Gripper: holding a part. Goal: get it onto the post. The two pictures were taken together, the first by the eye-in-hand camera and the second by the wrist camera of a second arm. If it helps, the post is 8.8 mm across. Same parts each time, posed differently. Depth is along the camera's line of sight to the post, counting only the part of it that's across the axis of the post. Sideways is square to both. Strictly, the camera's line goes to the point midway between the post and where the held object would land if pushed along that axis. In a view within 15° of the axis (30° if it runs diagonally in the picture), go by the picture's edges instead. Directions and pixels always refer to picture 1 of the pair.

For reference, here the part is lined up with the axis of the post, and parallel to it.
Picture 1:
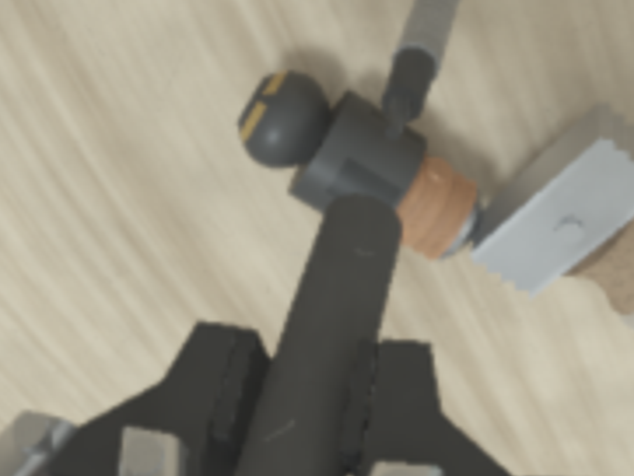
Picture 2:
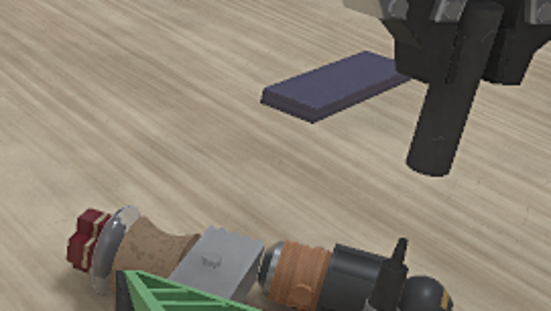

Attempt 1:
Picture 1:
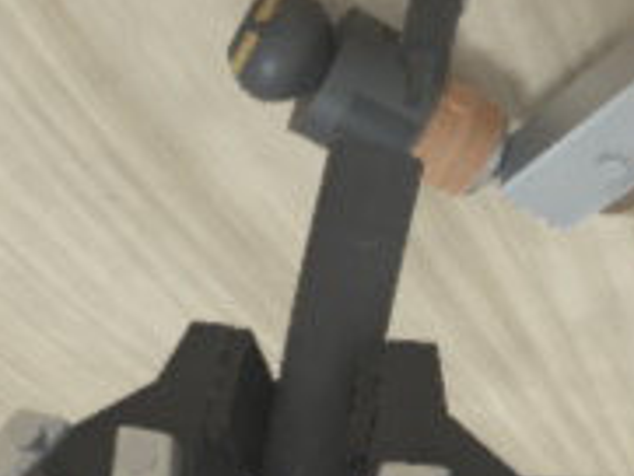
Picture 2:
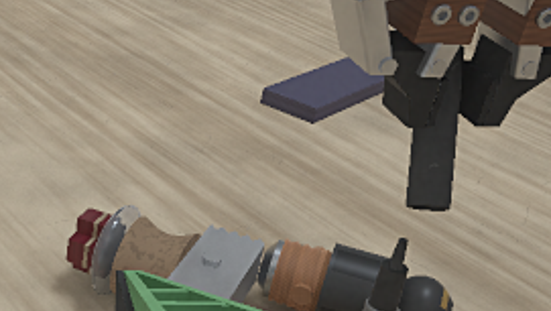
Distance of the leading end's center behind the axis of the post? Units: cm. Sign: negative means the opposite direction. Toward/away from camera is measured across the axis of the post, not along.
-0.21

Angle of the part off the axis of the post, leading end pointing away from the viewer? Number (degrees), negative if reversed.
-34

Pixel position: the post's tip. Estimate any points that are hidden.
[412, 101]

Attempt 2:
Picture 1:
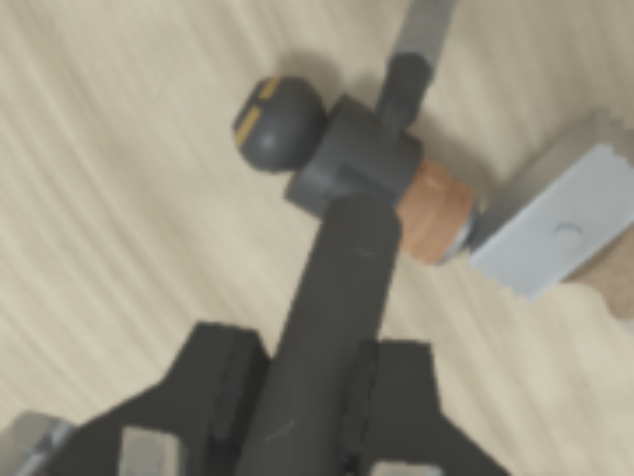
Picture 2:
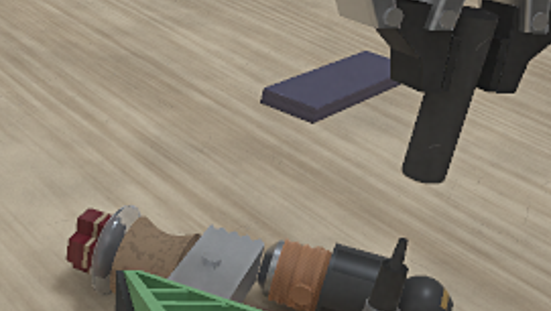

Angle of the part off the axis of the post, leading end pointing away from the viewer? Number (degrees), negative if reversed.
0

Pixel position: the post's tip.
[386, 140]

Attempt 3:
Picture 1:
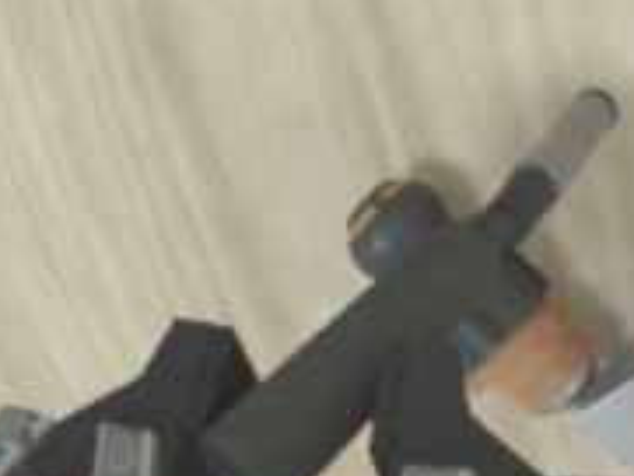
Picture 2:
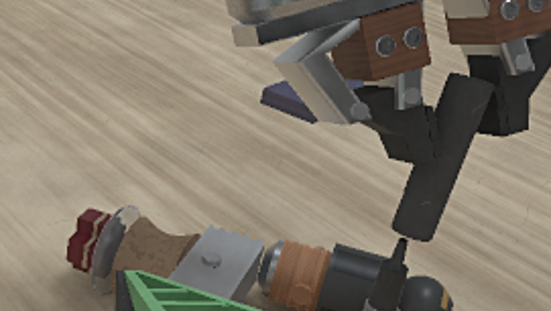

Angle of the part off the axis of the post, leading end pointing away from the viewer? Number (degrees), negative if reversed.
-10

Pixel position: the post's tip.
[481, 253]

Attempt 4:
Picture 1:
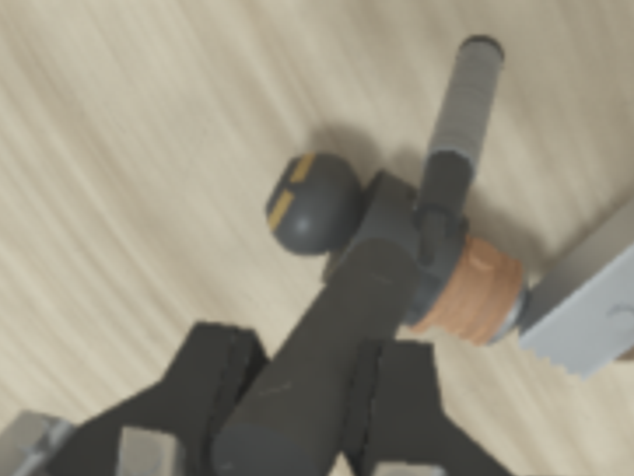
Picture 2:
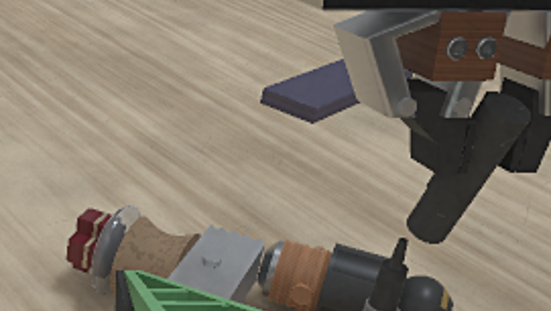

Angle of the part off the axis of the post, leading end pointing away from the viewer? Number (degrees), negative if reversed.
17

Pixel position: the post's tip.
[424, 260]
